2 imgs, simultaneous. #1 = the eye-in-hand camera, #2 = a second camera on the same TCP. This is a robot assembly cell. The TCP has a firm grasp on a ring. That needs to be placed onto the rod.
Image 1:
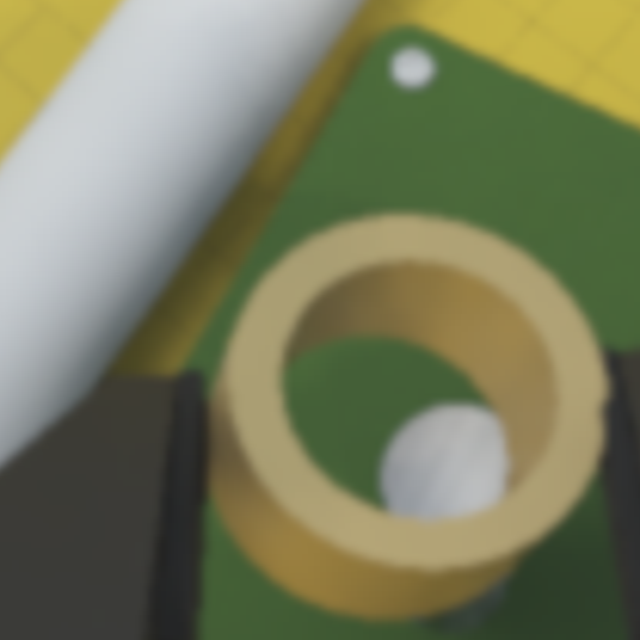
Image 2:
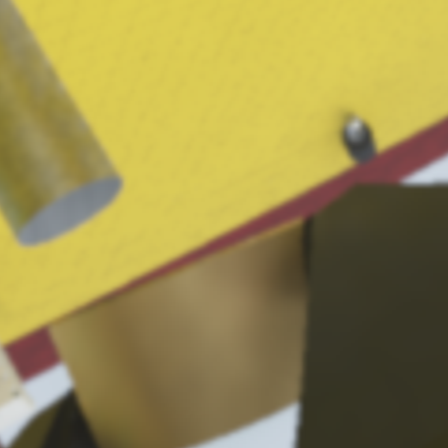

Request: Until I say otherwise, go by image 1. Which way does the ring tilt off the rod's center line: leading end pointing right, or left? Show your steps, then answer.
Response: Leading end at (380, 452)
10 mm back along its center line: (410, 403)
If it were straight, that would be at (376, 421)
The difference has a component of 33.9 px right
At about 16.0 px/mm, that's 33.9 / 16.0 = 2.1 mm
Its rear end leans asin(2.1 / 10) = 12° that way, so its leading end points left
=> Left
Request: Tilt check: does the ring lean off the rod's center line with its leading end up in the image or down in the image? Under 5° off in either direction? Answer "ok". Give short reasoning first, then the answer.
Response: Leading end at (380, 452)
10 mm back along its center line: (410, 403)
If it were straight, that would be at (376, 421)
The difference has a component of 19.1 px up in the image
At about 15.15 px/mm, that's 19.1 / 15.15 = 1.3 mm
Its rear end leans asin(1.3 / 10) = 7° that way, so its leading end points down in the image
=> Down
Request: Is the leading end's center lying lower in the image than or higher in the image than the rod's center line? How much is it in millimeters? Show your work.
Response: Leading end at (380, 452), rod at (458, 478)
Gap along the axis ≈ 9.9 mm
Pushed straight on, it lands at (383, 479)
Its miss has a component of 0.5 px down in the image
Scale that way ≈ 13.25 px/mm
Offset = 0.5 / 13.25 = 0.0 mm
=> 0.0 mm
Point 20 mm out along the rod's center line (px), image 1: (463, 420)
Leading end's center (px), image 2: (175, 271)
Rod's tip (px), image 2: (71, 212)
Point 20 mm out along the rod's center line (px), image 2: (189, 404)
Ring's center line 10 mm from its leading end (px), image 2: (221, 378)
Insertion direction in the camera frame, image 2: [-0.53, -0.80, 0.28]
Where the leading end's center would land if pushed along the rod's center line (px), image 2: (117, 177)
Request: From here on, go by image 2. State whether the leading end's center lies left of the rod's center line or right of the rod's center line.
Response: Right
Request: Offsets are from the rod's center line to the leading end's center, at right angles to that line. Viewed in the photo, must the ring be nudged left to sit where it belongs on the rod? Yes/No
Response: Yes
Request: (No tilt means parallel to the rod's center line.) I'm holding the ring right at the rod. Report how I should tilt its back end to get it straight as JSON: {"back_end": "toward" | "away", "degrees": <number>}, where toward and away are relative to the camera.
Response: {"back_end": "toward", "degrees": 11}
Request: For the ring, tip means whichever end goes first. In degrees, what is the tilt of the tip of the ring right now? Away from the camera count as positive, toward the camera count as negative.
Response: -11°
